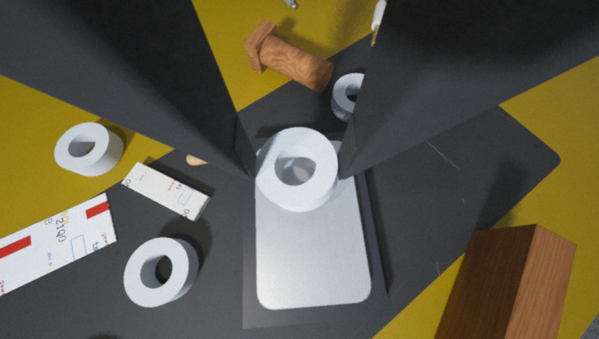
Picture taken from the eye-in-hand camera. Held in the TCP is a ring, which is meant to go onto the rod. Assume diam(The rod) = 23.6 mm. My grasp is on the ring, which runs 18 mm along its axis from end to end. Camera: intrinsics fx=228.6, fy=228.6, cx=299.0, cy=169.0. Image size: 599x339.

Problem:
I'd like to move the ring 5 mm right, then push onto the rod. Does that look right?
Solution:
No. That move goes the wrong way. Tilt the ring's upper end 10 degrees right, pivoting on its lower end. Shift the ring 5 mm left. Then guide it straight on.
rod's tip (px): [293, 180]
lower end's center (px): [300, 174]
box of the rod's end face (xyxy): [279, 167, 307, 194]
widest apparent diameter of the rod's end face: 29 px
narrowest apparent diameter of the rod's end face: 27 px
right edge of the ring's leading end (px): [337, 169]
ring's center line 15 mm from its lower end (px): [296, 167]
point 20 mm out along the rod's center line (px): [292, 170]
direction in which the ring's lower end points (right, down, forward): [0.18, 0.30, 0.94]
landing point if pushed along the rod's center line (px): [300, 180]
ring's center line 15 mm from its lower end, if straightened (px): [300, 166]
